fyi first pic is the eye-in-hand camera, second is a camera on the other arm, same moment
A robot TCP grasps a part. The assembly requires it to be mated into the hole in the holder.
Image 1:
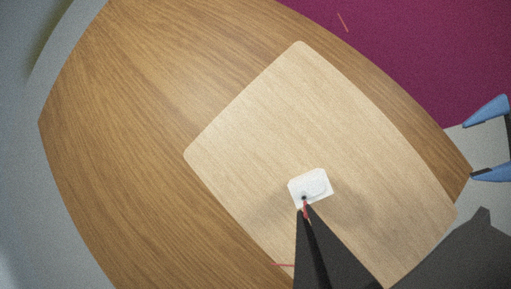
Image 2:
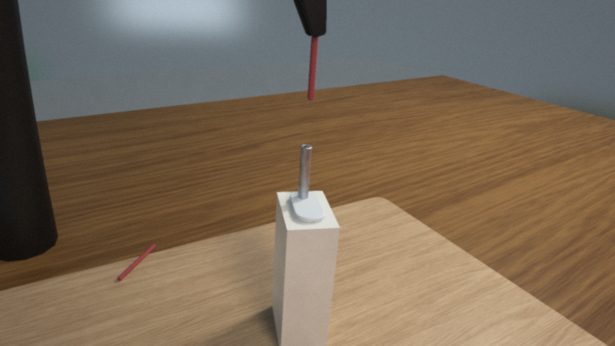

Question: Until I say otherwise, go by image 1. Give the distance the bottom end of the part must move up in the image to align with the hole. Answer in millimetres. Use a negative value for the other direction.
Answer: -0.6

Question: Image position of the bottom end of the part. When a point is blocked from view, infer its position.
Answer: (305, 202)

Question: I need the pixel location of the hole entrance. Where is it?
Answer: (304, 197)

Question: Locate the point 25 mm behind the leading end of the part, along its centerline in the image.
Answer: (305, 207)

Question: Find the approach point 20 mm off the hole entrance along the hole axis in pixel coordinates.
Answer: (304, 200)

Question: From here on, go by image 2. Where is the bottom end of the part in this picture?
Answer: (310, 99)

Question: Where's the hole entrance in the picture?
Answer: (306, 146)

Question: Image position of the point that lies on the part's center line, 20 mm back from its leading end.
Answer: (312, 70)

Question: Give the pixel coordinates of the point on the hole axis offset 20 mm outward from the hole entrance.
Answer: (308, 120)

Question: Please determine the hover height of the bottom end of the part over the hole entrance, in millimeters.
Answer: 35.3

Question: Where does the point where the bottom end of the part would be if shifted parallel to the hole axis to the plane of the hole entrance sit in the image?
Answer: (307, 146)

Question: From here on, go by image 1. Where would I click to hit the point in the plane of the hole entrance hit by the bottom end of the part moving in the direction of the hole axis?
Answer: (304, 197)
